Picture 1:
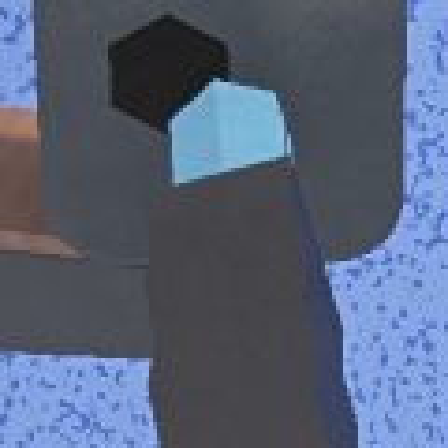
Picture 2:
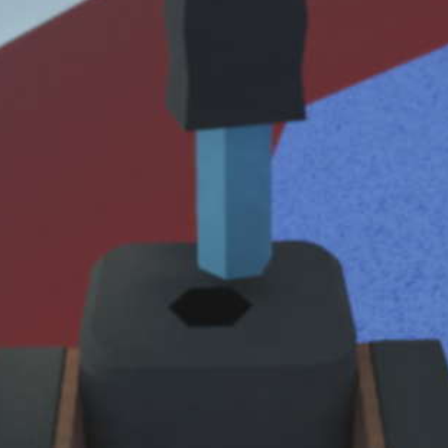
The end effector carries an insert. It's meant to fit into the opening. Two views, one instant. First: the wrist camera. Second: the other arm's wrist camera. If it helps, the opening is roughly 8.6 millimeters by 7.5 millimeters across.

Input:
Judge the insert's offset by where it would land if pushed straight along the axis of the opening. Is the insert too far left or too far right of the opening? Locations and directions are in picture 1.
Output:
right

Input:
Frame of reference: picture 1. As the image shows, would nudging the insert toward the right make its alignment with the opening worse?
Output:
Yes

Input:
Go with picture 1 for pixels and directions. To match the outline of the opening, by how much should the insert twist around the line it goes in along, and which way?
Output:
Clockwise, 14.4°.

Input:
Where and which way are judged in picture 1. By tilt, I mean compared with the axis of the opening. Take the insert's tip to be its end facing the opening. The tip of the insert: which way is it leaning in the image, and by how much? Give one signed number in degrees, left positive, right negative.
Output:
3.9°

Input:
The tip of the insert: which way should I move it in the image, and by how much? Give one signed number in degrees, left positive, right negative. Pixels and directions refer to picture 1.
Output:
-3.9°

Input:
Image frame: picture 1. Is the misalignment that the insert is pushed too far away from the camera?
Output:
Yes

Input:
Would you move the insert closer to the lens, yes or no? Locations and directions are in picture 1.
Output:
Yes
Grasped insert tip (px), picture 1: [231, 131]
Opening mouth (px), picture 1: [169, 75]
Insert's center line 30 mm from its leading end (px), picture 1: [256, 391]
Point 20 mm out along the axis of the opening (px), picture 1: [154, 231]
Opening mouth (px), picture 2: [210, 306]
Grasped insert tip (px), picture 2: [235, 263]
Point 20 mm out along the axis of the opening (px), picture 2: [207, 123]
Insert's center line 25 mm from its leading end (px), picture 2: [234, 28]
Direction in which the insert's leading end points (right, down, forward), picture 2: [0.00, 0.96, 0.27]
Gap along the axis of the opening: 2.6 mm
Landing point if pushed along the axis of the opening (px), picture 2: [235, 286]
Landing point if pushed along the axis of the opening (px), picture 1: [232, 112]

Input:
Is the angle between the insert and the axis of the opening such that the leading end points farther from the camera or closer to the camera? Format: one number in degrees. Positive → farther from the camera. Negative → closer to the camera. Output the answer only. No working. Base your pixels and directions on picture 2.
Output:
-3.9

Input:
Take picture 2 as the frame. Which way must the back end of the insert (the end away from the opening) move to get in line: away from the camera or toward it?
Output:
Toward it

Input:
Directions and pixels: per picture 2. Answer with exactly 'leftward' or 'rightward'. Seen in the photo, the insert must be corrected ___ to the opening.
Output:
leftward

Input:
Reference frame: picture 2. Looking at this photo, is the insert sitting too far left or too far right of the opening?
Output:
It's sitting too far right.
